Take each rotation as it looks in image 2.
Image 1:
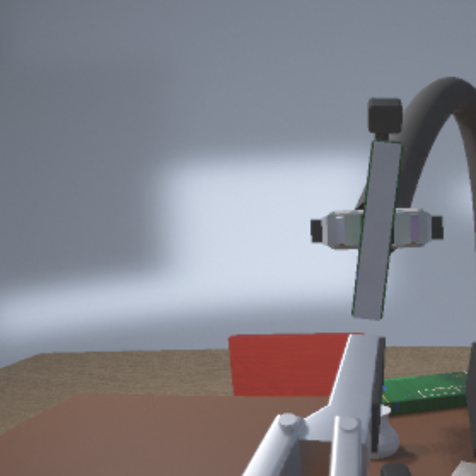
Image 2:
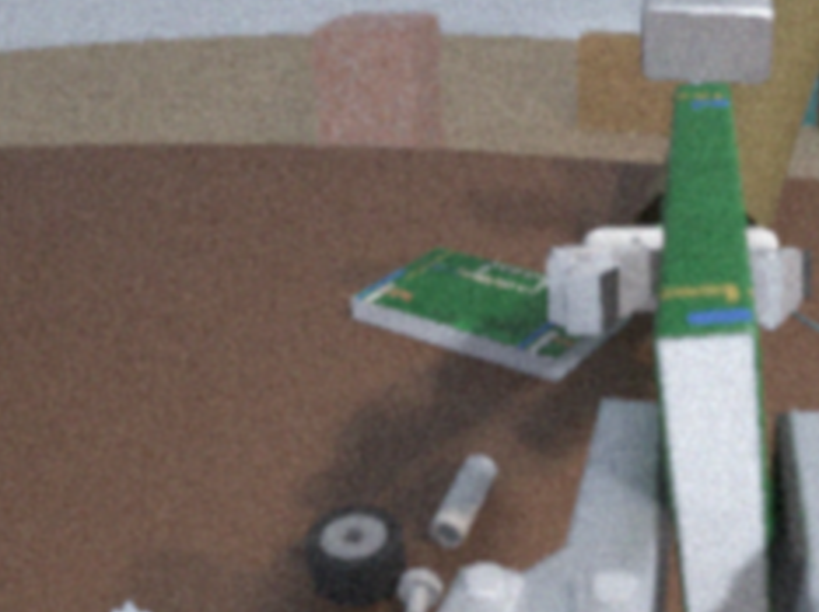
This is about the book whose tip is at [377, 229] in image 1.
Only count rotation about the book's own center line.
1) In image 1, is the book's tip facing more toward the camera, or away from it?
toward
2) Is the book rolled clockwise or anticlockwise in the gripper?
anticlockwise
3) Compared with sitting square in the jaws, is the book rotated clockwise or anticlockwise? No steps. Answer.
anticlockwise
